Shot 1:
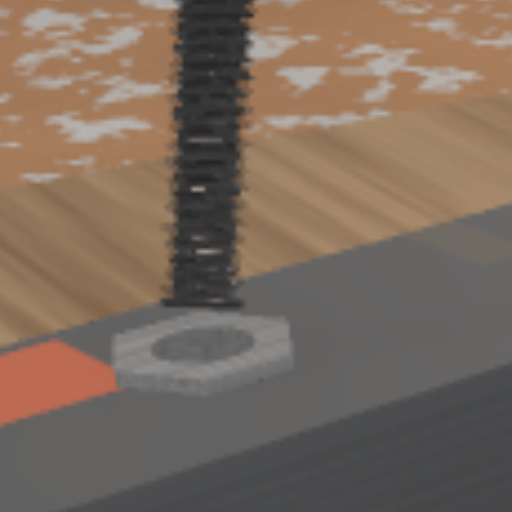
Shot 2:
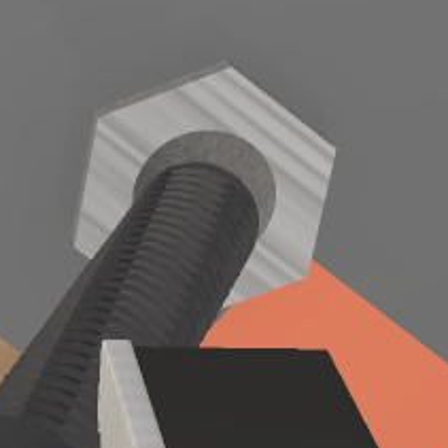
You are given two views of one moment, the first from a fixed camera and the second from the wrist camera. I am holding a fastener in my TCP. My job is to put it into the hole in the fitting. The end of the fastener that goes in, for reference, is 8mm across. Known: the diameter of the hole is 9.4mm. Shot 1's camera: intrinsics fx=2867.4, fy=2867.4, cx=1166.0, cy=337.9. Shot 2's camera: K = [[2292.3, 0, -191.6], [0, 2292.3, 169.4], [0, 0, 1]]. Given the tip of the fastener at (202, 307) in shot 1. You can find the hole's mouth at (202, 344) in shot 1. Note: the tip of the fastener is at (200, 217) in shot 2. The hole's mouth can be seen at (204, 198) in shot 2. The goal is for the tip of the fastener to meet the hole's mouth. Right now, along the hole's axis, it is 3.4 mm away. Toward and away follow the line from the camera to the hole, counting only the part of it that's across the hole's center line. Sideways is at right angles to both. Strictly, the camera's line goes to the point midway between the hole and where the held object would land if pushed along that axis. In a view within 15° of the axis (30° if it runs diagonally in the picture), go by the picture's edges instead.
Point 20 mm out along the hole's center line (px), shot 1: (180, 141)
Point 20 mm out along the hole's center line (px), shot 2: (260, 318)
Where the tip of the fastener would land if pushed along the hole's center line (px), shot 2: (191, 198)
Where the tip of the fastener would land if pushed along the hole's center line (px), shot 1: (205, 341)

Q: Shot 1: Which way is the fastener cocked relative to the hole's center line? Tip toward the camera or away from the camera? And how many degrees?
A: Toward, 20 degrees

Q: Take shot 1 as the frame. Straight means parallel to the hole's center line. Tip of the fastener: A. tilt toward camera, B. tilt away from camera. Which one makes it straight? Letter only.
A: B

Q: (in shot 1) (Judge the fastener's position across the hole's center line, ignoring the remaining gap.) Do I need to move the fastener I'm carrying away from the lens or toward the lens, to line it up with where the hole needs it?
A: I need to move it toward the lens.

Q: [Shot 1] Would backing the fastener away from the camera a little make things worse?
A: Yes

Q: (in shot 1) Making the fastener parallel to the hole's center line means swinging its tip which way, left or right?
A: Right

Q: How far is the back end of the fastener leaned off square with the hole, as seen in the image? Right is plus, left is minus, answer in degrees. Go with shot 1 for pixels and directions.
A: 8°
